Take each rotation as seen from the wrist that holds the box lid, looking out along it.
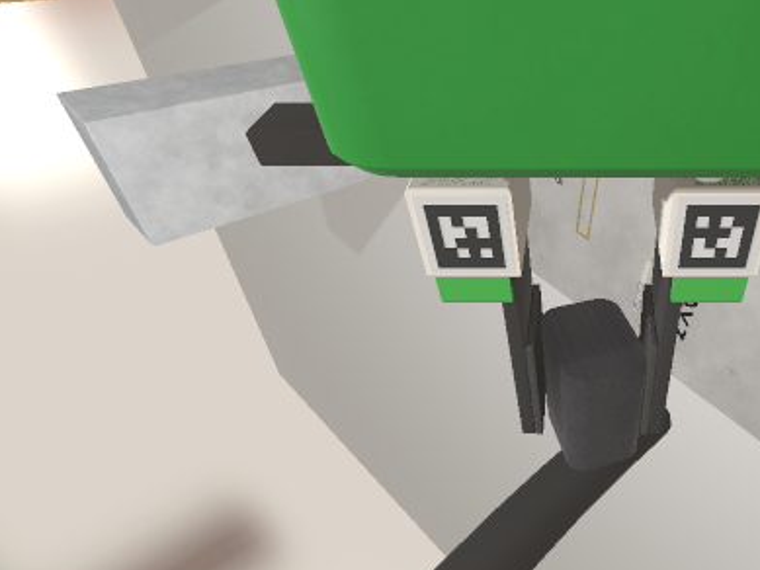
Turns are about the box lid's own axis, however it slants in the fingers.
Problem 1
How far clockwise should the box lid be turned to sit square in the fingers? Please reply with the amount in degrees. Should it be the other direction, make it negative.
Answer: 19
